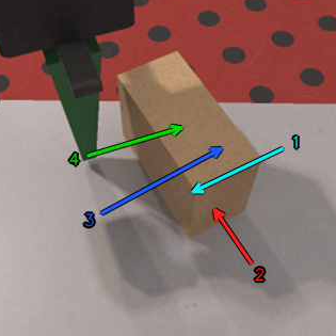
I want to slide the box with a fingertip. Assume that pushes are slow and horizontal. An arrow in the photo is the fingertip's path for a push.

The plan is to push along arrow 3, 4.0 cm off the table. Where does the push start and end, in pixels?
From (102, 213) to (220, 149)

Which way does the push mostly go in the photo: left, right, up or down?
right

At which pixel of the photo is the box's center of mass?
(183, 145)

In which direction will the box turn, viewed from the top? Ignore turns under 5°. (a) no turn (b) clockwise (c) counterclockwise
c
